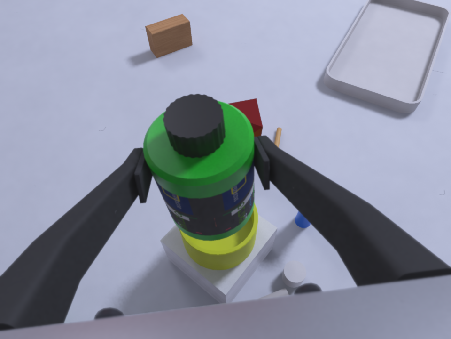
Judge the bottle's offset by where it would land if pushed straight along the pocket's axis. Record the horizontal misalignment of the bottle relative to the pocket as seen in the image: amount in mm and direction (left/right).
2.6 mm left
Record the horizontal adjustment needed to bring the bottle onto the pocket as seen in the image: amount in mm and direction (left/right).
2.6 mm right
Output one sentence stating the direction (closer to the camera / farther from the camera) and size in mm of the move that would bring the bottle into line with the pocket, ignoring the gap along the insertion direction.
Move it 10.1 mm farther from the camera.
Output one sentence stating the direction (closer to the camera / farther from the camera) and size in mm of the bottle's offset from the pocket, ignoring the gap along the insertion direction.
The bottle is 10.1 mm closer to the camera.
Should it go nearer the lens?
No
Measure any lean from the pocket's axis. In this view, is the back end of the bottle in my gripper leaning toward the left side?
Yes
